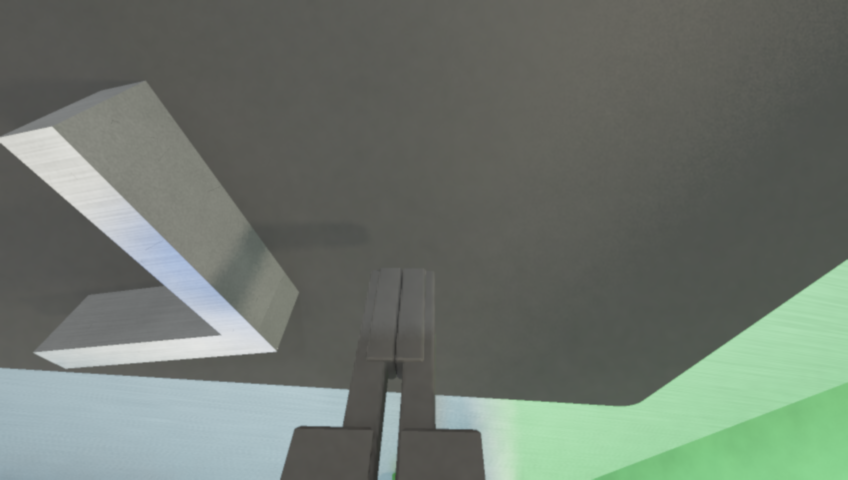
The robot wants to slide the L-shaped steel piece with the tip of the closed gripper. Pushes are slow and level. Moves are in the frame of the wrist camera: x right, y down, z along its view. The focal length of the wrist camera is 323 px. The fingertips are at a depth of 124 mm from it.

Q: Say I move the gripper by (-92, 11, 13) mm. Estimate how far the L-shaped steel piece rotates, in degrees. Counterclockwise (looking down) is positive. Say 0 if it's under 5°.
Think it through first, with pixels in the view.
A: The push goes from (403, 279) to (189, 301).
In the view, it goes mostly left.
The center of mass is at (179, 287). Projected to the push's height, it's at (166, 305).
The push's line passes through the center of mass.
Pushing left, through the center of mass, slides it with almost no turn.
Answer: 0
